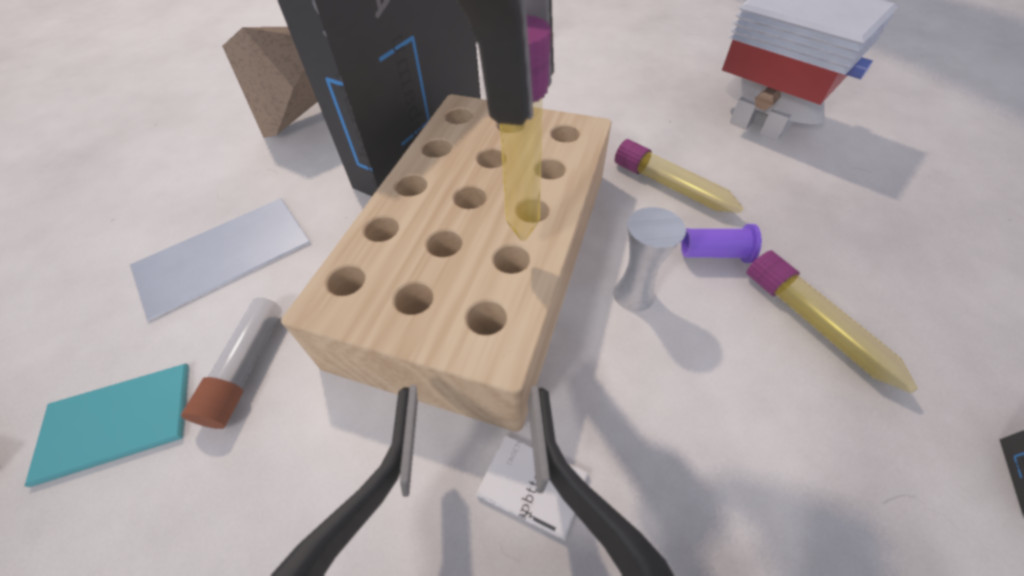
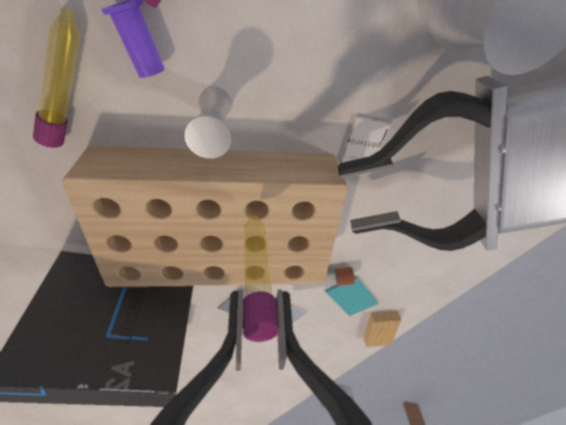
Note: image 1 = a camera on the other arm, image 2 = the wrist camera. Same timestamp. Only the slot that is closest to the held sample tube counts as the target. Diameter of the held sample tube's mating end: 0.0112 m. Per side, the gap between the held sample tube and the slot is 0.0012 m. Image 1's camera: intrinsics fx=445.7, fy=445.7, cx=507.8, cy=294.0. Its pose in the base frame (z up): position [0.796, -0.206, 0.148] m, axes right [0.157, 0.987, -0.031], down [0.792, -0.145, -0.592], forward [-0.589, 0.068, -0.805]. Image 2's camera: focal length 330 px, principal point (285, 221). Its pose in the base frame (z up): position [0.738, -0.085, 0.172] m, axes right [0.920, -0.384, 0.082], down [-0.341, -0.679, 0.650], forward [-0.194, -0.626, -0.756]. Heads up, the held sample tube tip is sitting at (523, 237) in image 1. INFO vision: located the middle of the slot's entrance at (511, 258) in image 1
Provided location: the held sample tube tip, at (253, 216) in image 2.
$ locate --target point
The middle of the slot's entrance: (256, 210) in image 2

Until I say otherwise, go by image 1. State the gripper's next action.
Move the held sample tube 4.3 mm to the left. Then push it straight in.
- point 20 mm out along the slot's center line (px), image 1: (510, 218)
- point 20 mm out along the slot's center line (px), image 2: (257, 234)
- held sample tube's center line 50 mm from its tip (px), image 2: (258, 292)
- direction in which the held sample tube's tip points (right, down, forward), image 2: [-0.11, -0.65, 0.75]
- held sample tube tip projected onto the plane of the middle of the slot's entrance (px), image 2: (253, 205)
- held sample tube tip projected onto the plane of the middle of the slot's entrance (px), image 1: (523, 256)
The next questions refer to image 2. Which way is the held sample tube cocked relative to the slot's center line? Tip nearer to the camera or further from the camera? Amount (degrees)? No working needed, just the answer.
0.0 degrees
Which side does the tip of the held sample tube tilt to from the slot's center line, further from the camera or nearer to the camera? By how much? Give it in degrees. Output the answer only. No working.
0.0 degrees
